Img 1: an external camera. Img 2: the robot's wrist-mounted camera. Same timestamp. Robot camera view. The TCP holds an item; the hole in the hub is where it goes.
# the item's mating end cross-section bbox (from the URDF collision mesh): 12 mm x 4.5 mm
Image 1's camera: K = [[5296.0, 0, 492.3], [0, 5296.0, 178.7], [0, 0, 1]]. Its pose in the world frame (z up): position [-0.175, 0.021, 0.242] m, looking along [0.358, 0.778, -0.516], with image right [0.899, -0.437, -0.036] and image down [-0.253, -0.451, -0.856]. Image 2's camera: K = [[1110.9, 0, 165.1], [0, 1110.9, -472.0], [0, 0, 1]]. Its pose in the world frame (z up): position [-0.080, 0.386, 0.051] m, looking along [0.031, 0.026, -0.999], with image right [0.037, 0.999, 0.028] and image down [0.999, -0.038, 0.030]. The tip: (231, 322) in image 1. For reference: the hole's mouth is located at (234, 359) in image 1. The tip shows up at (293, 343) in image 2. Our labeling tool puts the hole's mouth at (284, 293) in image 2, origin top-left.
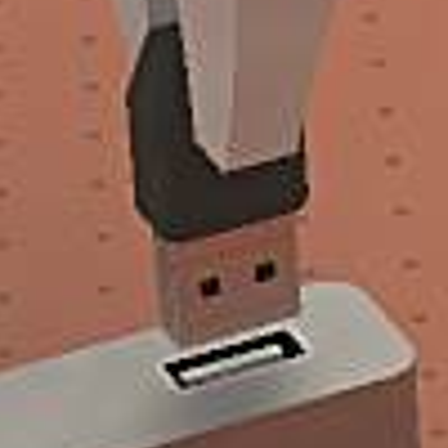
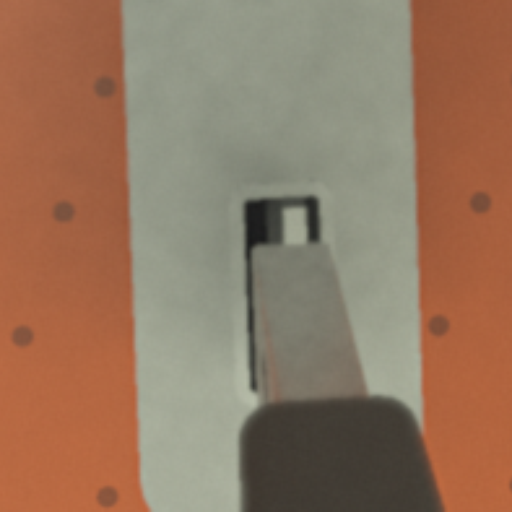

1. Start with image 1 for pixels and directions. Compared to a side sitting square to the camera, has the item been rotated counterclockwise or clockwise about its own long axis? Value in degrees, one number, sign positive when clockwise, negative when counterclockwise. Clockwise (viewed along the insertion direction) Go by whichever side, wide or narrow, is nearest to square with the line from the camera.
-21.1
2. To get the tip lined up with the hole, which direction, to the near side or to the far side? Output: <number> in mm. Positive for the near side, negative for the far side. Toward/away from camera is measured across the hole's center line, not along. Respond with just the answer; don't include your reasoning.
0
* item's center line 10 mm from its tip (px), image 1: (224, 226)
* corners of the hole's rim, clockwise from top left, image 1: (161, 365), (286, 329), (307, 354), (182, 390)
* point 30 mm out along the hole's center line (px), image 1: (213, 69)
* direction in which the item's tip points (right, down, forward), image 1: [0.04, 0.86, 0.52]
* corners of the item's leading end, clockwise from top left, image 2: (251, 243), (328, 239), (335, 442), (258, 447)
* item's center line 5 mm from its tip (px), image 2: (307, 414)
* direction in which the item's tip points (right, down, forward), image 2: [-0.03, -0.02, 1.00]
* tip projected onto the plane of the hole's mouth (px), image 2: (284, 293)
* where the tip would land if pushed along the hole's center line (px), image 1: (234, 359)
